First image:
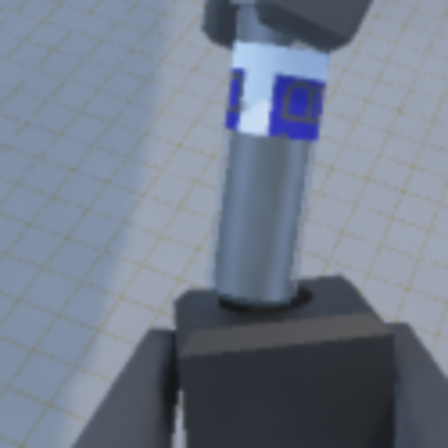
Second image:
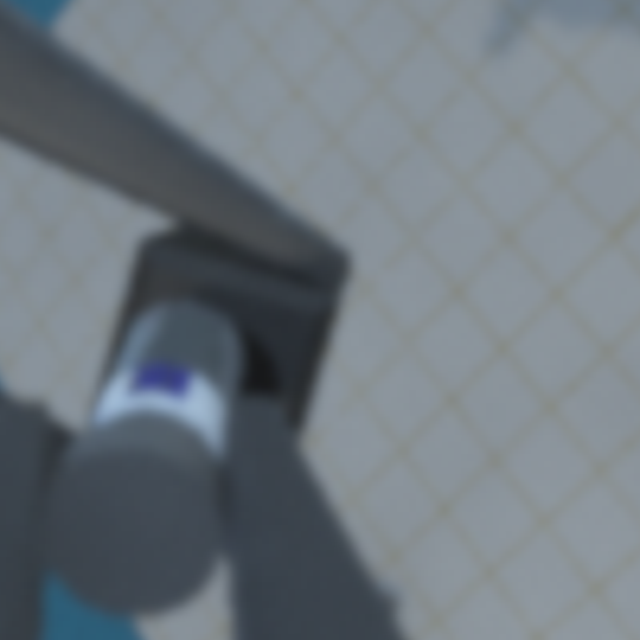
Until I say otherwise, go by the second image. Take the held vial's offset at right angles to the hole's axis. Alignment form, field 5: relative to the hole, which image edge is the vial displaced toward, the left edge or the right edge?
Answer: Left edge
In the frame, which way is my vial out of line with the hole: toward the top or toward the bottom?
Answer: top
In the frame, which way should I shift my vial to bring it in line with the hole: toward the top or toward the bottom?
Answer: bottom
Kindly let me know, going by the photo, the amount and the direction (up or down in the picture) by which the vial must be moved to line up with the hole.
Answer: Down, 3.9 mm
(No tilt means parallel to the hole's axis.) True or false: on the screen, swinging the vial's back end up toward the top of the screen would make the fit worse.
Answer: False
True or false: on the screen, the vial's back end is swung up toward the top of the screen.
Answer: False
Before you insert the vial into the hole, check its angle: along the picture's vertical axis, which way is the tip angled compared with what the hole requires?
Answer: Up
